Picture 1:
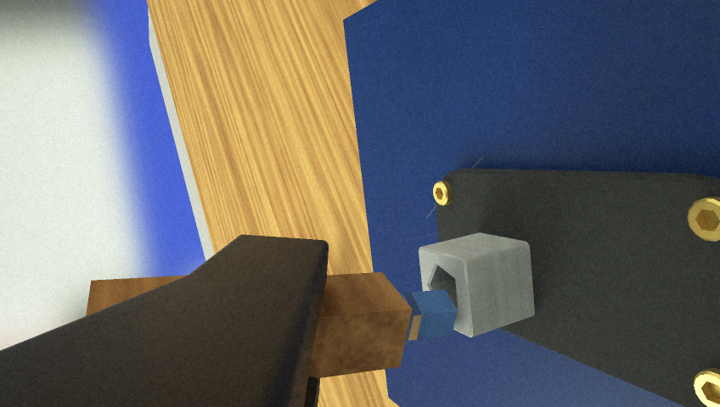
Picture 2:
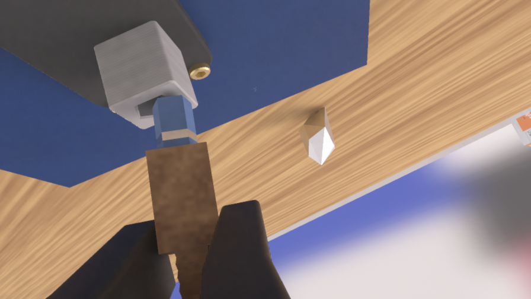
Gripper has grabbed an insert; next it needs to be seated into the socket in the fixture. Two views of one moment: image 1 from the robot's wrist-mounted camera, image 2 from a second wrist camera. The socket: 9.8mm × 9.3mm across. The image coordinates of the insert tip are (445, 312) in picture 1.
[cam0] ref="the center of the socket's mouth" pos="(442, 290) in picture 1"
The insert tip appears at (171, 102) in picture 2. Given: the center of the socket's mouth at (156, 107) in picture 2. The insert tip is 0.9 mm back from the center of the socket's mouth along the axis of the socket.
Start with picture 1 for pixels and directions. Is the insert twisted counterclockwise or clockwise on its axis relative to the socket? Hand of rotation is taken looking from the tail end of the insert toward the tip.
Clockwise
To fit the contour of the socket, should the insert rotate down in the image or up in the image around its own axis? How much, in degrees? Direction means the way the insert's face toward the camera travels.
Up, 18°
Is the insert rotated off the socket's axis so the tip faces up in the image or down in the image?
Down
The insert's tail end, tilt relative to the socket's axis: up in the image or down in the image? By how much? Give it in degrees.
Up, 10°
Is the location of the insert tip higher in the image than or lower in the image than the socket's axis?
Lower
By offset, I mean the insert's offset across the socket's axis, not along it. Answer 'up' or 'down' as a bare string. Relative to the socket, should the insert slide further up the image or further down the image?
up
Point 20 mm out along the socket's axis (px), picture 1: (353, 316)
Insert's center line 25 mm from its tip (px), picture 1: (325, 324)
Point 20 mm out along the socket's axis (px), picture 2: (180, 188)
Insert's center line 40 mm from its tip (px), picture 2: (197, 285)
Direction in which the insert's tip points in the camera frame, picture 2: [-0.19, -0.96, 0.23]
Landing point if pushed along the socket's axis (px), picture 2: (170, 98)
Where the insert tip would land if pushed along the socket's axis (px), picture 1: (449, 311)
